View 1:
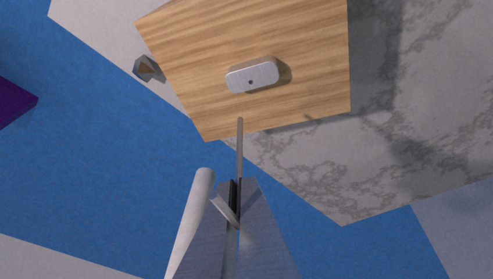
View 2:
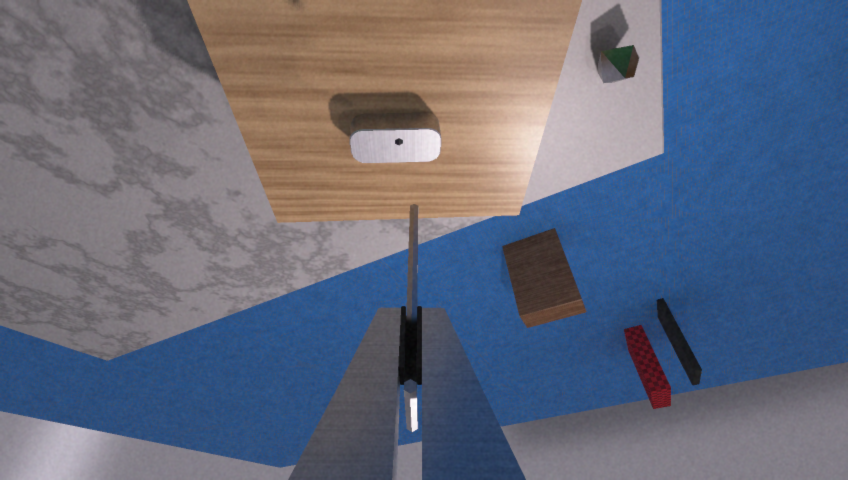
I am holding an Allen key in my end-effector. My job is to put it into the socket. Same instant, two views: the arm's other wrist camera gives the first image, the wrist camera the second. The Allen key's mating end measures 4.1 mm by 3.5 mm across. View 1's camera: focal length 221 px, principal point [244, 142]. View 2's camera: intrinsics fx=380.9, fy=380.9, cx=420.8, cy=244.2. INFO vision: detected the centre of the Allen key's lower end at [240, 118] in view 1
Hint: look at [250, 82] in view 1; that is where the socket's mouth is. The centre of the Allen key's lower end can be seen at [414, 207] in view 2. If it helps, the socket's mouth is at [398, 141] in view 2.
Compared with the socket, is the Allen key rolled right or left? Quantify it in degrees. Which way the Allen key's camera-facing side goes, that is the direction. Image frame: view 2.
Unclear from this view: probably between 6.0° left and 29.0° right. I'd look again from closer, or from another side.
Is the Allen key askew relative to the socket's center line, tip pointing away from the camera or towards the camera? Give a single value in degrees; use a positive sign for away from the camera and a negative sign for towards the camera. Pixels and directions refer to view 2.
4.6
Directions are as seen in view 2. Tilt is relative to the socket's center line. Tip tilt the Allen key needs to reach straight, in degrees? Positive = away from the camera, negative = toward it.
-4.6°
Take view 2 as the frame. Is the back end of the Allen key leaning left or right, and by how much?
Left, 3.0°
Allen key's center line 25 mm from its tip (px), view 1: [239, 143]
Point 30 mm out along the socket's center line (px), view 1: [248, 100]
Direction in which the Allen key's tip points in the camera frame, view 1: [0.00, -0.71, 0.70]
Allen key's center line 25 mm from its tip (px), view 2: [413, 249]
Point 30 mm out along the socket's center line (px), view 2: [399, 180]
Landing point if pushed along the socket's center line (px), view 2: [410, 138]
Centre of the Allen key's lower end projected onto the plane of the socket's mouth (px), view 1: [245, 85]
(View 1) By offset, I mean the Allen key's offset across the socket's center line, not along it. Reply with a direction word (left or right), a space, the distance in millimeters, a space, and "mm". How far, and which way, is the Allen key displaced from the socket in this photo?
left 4.4 mm
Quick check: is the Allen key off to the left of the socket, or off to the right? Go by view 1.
It's off to the left.
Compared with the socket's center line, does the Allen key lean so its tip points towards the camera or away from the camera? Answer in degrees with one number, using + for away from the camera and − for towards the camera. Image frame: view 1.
-2.8
